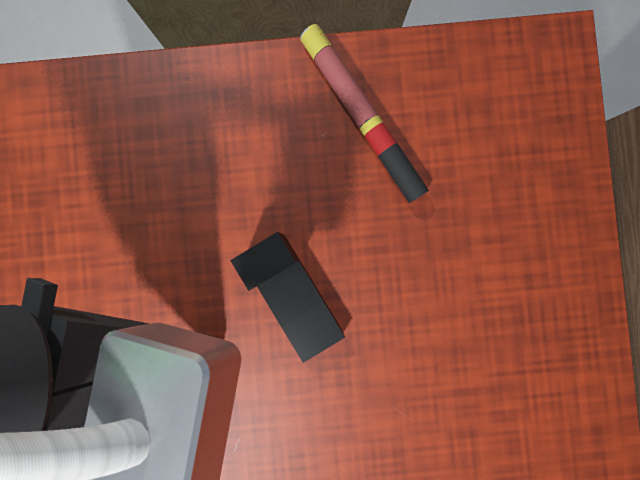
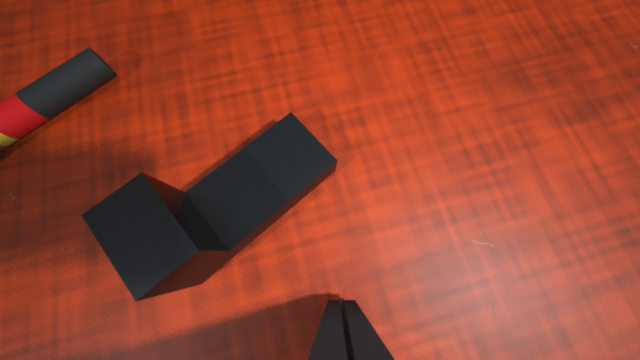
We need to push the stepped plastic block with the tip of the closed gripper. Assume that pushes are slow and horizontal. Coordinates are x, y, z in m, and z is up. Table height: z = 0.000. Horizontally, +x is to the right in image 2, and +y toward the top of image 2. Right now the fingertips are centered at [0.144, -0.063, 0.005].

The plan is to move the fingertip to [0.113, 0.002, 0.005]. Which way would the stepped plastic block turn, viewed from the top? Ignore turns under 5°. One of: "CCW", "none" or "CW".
CCW

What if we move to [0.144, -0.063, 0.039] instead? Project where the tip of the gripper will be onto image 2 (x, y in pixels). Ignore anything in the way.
[350, 331]

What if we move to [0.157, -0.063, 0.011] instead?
[374, 311]

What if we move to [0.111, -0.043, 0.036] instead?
[248, 261]

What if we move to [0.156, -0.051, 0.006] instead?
[368, 276]
